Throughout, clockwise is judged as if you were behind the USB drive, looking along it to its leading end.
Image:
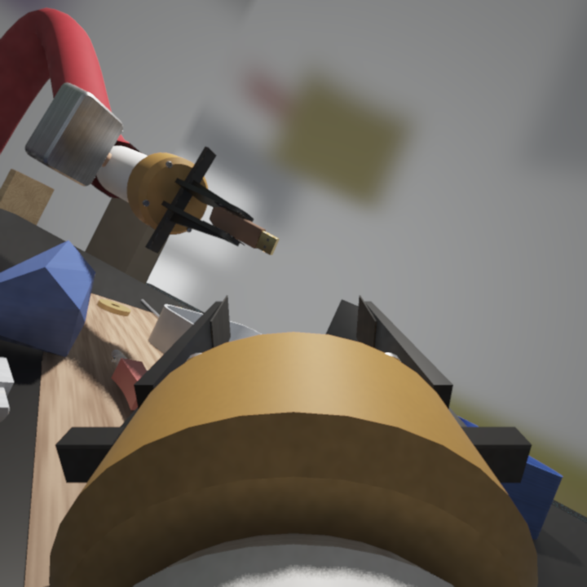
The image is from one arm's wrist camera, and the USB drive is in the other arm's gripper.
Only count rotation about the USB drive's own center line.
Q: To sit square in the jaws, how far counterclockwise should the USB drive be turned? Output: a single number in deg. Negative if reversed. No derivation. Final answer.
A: +19
